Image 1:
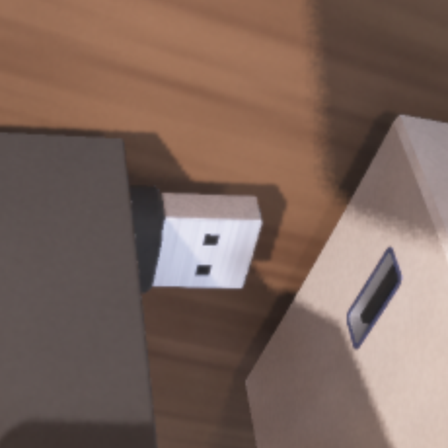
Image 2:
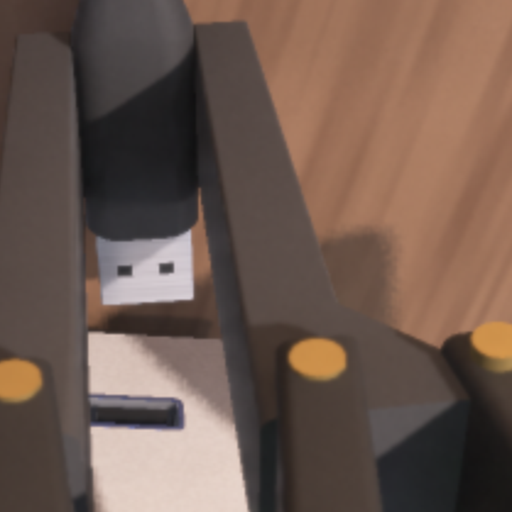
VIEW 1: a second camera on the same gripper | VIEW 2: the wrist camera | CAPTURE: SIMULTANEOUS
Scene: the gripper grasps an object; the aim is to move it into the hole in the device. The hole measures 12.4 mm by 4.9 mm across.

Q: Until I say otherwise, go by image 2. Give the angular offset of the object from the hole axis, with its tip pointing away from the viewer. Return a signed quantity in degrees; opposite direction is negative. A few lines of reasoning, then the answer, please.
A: If it were straight, the object would be seen about 51° from end-on
It's seen about 51° from end-on
Its back end leans 51 - 51 = 0°
So: 0
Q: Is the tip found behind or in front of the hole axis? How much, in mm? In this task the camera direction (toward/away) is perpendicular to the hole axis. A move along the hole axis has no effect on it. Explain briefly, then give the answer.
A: Image 2: tip at (146, 292), hole at (133, 412)
Image 1: tip at (250, 243), hole at (373, 299)
Let g be the gap along the axis, d the offset away from image 2's camera, and s the offset to the right in image 2
s ≈ -0.7 mm
In image 2 it looks 15.9 mm out along the axis: 0.72 g + 0.69 d = 15.9
In image 1 it looks -5.0 mm across the axis (down is positive): -0.81 d - 0.58 s = -5.0
Solving: g = 15.7 mm, d = 6.7 mm
So: behind, 6.7 mm
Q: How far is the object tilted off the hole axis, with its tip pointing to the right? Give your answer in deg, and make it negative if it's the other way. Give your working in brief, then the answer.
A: Tip at (146, 292)
30 mm back along its center line: (135, 99)
If it were straight, that would be at (176, 100)
The difference has a component of 40.6 px to the left
At about 8.35 px/mm, that's 40.6 / 8.35 = 4.9 mm
Its back end leans asin(4.9 / 30) = 9° that way, so its tip points to the right
So: 9
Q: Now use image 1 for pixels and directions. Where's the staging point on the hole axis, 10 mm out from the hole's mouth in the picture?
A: (300, 290)
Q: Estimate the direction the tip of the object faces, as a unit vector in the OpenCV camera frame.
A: [1.00, 0.05, 0.04]
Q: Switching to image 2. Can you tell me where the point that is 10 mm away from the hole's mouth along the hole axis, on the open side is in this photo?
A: (141, 358)
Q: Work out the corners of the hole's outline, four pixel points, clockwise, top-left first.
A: (87, 397), (177, 401), (180, 426), (87, 422)
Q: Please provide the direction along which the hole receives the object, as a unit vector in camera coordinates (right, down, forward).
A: [-0.13, 0.87, 0.48]
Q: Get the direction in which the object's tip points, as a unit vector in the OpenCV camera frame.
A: [0.03, 0.87, 0.48]
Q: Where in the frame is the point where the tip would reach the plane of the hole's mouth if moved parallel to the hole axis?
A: (133, 378)
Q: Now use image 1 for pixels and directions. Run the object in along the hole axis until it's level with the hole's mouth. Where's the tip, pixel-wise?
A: (362, 258)
